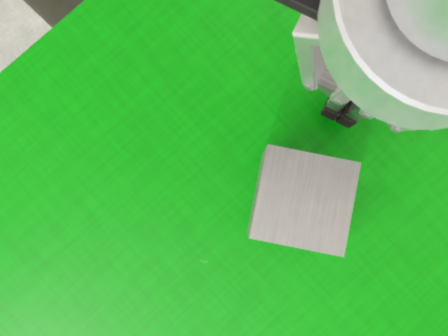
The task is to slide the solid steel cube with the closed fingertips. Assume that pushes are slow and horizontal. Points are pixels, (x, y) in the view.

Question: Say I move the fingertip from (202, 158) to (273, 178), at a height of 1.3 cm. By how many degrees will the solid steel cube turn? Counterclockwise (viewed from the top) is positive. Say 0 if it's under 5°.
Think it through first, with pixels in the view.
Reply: In the view, it goes mostly right.
The center of mass is at (299, 200).
The push's line passes above the center of mass.
Pushing right, above the center of mass, turns it clockwise.
Answer: -15
